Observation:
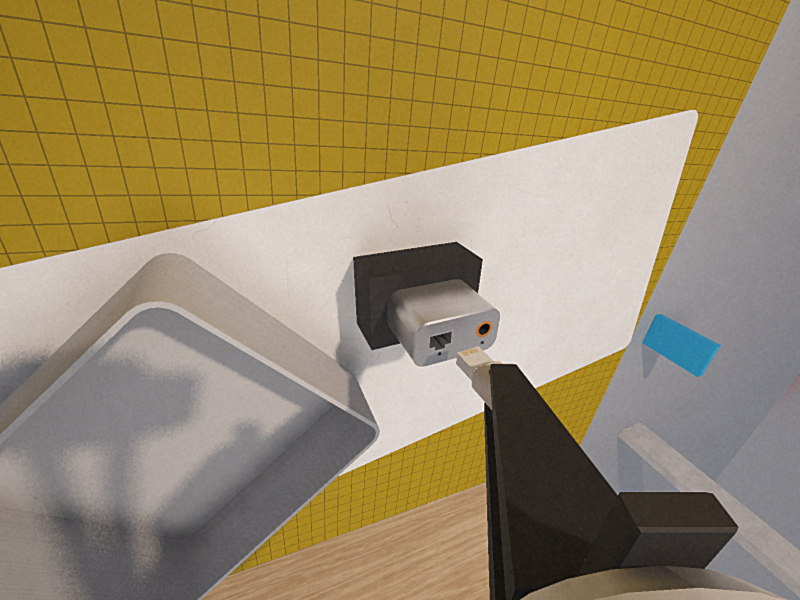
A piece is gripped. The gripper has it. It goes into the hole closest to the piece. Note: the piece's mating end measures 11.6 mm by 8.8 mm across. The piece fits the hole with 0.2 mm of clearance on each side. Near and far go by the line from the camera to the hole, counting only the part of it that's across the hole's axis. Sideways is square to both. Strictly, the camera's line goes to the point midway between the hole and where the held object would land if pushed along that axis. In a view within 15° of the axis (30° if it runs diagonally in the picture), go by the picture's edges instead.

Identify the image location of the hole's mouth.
[440, 340]
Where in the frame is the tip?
[466, 354]
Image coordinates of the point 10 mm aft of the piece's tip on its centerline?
[479, 367]
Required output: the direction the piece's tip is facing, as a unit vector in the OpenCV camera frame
[-0.41, -0.44, 0.80]
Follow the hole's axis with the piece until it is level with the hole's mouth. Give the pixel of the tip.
[450, 336]
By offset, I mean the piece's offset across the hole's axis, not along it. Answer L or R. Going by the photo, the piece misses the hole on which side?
R
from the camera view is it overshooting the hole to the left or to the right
to the right
